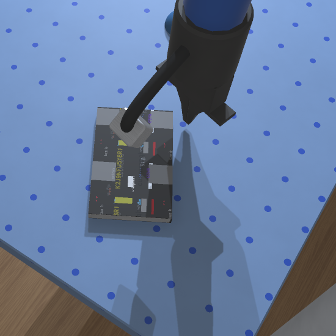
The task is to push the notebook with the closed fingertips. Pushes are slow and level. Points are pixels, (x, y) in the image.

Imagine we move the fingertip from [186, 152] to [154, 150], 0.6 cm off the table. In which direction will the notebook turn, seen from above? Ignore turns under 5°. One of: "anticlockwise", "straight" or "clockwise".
anticlockwise
